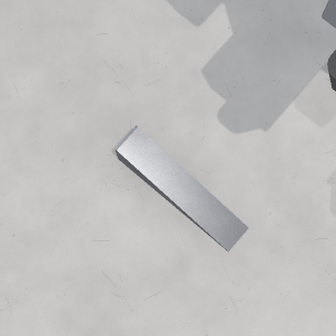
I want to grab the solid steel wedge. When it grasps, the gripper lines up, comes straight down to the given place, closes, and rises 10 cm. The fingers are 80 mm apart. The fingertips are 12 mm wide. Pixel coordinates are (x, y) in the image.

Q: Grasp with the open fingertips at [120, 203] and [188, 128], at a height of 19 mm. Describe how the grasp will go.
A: It's held firmly, and lifts cleanly.
